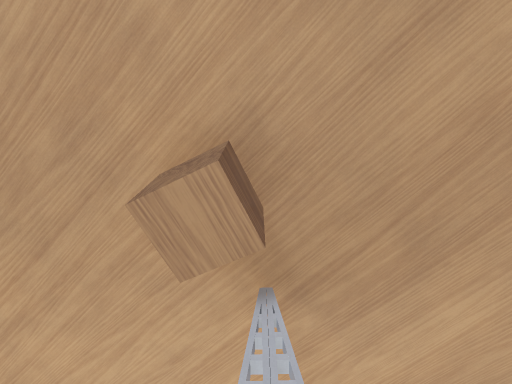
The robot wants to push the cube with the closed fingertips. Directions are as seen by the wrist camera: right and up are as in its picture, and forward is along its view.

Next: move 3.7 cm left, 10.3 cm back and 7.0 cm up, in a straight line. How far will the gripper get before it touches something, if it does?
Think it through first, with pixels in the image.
Path of the gripper's tip: (266, 290) to (122, 150)
Height above the table: 0.6 cm to 7.7 cm
After 5.4 cm, a finger hits the cube at (223, 265).
Answer: About 5.4 cm
